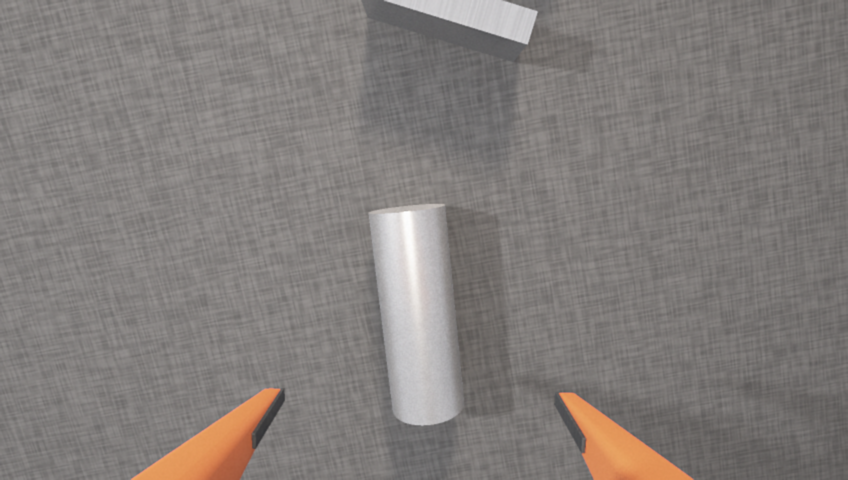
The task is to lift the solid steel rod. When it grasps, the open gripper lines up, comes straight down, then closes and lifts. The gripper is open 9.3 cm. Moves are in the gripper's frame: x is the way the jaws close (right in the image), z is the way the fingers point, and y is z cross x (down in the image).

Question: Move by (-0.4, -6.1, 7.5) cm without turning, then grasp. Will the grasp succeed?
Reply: No.

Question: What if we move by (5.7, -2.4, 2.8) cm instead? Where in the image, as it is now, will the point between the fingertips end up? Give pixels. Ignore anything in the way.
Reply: (564, 306)

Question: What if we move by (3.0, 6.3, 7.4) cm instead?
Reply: (475, 440)

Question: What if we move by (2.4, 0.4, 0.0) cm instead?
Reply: (489, 407)

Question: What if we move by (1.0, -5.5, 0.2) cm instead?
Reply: (451, 239)
